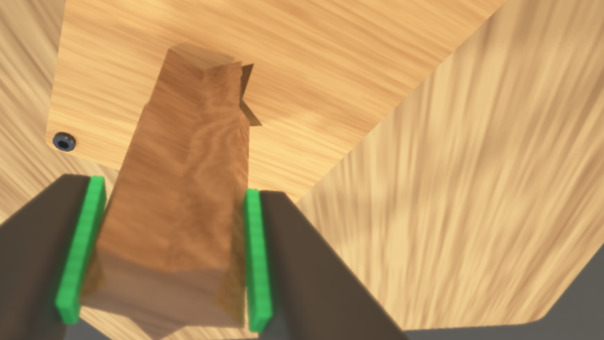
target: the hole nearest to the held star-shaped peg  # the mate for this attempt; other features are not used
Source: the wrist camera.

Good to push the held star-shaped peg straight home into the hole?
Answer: No. Swing the held star-shaped peg's back end 2° right and 5° farther from the camera, pivoting on its tip. Shift the held star-shaped peg 2 mm right and 3 mm farther from the camera. Then guide it straight in.
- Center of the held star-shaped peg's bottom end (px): (199, 98)
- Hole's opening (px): (207, 103)
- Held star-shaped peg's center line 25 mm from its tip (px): (186, 163)
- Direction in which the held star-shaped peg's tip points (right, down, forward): [0.09, -0.70, 0.71]
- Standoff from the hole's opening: 2 mm
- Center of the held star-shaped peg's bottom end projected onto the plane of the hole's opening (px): (199, 94)
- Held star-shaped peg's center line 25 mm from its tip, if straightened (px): (190, 172)
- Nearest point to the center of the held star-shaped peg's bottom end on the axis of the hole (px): (207, 107)
